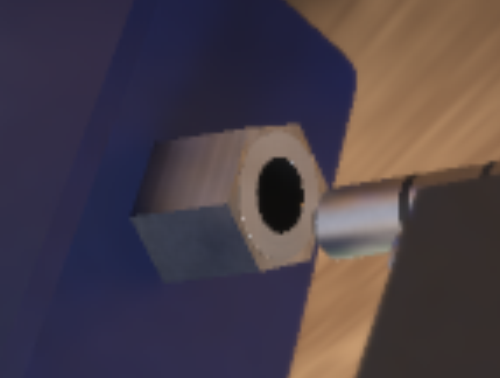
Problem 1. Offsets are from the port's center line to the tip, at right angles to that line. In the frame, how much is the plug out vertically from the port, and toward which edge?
3.1 mm, toward the bottom edge
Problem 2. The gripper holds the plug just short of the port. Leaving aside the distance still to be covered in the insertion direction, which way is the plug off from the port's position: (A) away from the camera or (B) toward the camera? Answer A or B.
A
